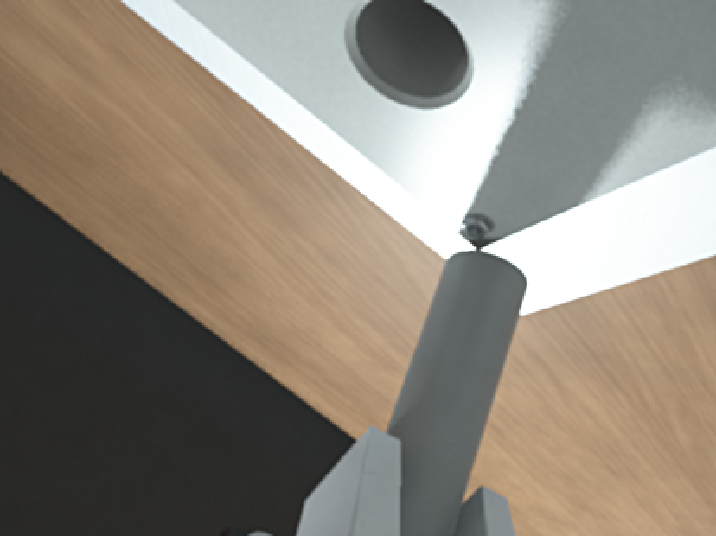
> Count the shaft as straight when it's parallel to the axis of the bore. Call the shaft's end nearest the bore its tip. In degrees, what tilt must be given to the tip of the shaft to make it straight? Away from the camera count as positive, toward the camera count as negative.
+2°

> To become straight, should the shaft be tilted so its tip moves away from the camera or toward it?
It should be tilted so its tip moves away from the camera.

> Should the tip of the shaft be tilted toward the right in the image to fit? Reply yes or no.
yes

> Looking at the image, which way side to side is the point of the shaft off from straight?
Left

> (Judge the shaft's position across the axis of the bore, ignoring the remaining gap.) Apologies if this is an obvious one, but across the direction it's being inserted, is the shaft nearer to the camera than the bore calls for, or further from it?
further

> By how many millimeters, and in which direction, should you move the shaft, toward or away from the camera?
37.8 mm toward the camera

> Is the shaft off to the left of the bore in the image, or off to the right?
It's off to the right.

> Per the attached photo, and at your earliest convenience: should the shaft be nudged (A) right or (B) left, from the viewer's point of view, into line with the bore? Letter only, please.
B
